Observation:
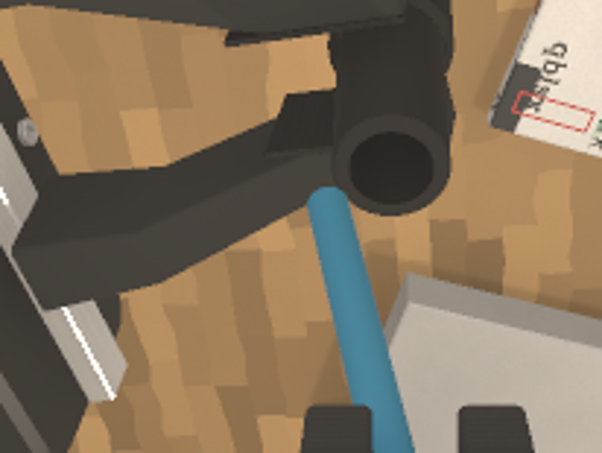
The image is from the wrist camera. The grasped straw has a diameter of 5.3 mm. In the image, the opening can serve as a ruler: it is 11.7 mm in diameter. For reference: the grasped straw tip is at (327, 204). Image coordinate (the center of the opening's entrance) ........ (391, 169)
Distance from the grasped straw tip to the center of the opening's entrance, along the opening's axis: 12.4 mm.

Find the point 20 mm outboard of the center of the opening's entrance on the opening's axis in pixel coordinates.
(391, 260)

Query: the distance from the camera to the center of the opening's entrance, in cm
18.9 cm

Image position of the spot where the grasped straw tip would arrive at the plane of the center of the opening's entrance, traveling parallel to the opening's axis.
(330, 149)

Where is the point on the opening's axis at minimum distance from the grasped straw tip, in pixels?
(391, 223)

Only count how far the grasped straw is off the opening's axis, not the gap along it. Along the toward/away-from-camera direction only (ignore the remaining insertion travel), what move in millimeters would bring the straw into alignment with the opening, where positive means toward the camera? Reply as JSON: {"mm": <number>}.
{"mm": -2.8}

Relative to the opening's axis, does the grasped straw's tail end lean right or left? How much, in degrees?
right, 10.2°

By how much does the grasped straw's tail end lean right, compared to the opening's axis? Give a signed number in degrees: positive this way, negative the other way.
10.2

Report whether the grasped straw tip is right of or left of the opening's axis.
left
